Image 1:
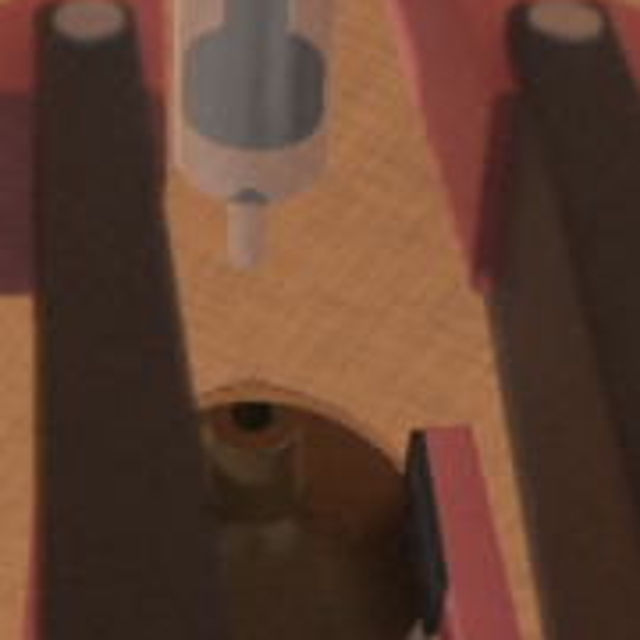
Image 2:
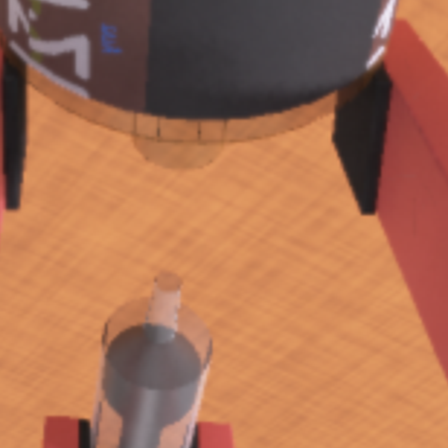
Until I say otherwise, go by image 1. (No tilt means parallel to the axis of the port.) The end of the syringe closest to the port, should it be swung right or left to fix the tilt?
It should be swung right.

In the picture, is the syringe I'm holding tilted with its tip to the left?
Yes

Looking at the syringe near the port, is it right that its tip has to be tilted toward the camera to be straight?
No

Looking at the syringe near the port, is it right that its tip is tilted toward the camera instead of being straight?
Yes

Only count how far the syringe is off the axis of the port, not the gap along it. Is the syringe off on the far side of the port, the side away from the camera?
No
